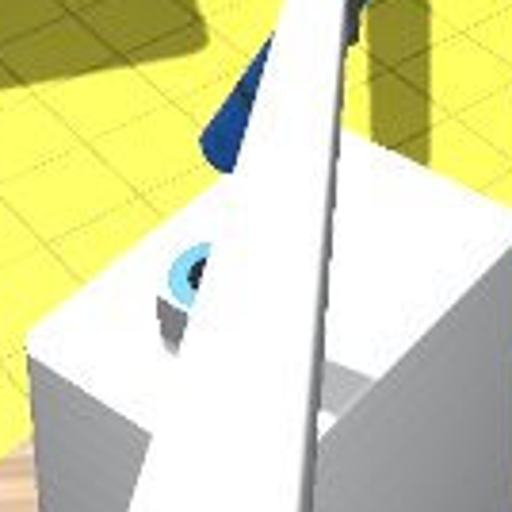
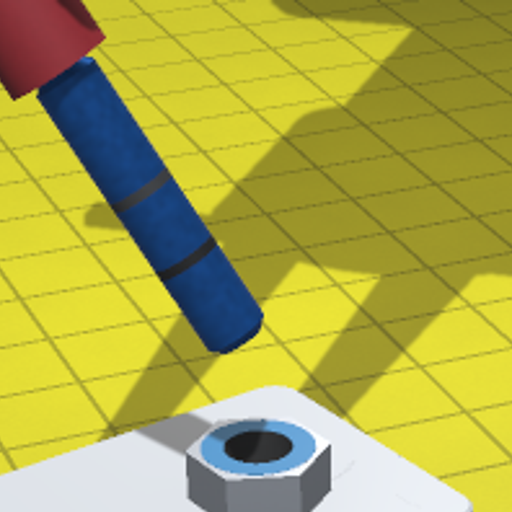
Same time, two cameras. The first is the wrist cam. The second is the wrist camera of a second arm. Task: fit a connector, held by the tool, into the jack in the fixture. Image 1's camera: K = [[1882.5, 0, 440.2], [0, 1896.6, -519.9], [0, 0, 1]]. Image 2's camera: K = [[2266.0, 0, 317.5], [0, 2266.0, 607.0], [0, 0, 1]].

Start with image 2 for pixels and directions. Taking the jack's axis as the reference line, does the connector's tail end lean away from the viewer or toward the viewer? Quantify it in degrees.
Away, 11 degrees
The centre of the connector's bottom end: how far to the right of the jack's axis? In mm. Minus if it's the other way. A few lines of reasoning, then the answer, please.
Tip at (241, 340), jack at (258, 447)
Gap along the axis ≈ 12.9 mm
Pushed straight in, it lands at (246, 460)
Its miss has a component of 12.4 px to the left
Scale that way ≈ 10.2 px/mm
Offset = 12.4 / 10.2 = 1.2 mm
So: -1.2
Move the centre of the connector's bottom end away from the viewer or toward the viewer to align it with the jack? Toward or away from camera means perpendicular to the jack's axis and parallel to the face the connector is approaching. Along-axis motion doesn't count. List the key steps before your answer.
Image 2: tip at (241, 340), jack at (258, 447)
Image 1: tip at (219, 158), jack at (219, 274)
Let g be the gap along the axis, d the offset away from image 2's camera, and s the offset to the right in image 2
s ≈ -1.2 mm
In image 2 it looks 10.1 mm out along the axis: 0.88 g + 0.48 d = 10.1
In image 1 it looks 11.7 mm out along the axis: 0.76 g - 0.63 d - 0.14 s = 11.7
Solving: g = 12.9 mm, d = -2.7 mm
So: Away
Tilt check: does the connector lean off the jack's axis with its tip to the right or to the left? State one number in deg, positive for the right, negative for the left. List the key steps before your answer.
Tip at (241, 340)
30 mm back along its center line: (59, 68)
If it were straight, that would be at (228, 29)
The difference has a component of 174.3 px to the left
At about 11.28 px/mm, that's 174.3 / 11.28 = 15.5 mm
Its tail end leans asin(15.5 / 30) = 31° that way, so its tip points to the right
So: 31
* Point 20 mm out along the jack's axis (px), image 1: (212, 120)
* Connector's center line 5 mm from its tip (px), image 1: (243, 124)
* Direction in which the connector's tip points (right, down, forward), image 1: [-0.54, 0.81, 0.24]
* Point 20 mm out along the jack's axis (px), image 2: (251, 259)
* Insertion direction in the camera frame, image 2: [0.02, 0.84, 0.54]
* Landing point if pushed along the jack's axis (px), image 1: (224, 256)
